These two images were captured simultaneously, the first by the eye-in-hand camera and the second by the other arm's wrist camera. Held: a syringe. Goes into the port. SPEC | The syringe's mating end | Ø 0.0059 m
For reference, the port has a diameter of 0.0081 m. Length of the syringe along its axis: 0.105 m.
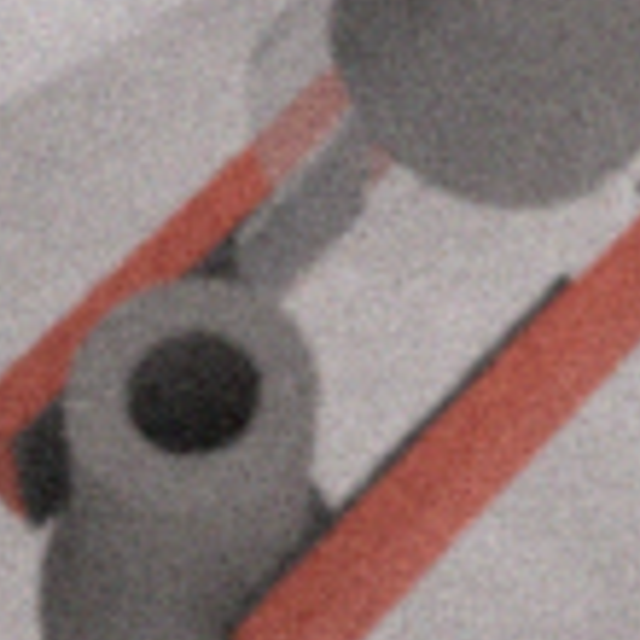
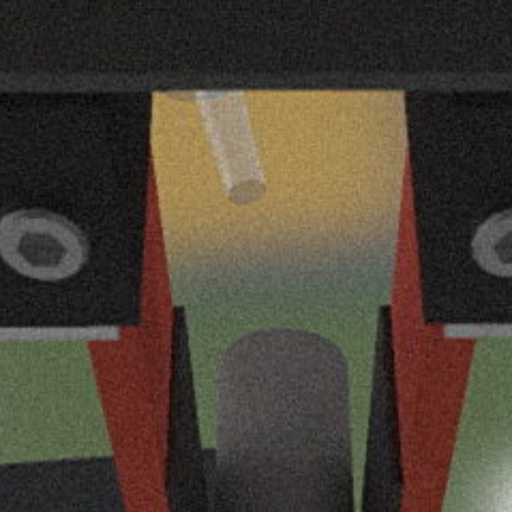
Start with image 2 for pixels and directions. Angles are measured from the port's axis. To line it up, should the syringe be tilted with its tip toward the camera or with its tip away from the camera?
Tilt it 12° with its tip toward the camera.
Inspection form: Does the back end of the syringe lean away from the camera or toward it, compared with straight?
The back end leans 12° toward the camera.
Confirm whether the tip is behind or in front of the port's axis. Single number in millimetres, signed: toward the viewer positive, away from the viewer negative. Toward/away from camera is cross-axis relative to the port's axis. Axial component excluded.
1.9
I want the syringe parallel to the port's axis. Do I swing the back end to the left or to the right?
Right
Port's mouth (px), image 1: (193, 393)
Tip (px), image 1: (277, 258)
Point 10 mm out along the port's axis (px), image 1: (193, 336)
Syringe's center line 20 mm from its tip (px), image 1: (418, 122)
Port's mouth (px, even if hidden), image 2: (282, 372)
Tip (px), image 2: (246, 192)
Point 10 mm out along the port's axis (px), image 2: (281, 304)
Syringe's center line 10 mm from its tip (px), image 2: (227, 123)
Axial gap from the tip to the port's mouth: 25.9 mm
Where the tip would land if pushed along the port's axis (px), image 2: (246, 360)
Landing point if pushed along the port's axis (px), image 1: (267, 412)
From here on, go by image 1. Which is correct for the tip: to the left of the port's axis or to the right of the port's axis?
Right
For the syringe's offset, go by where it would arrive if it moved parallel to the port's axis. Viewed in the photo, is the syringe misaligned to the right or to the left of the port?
Right
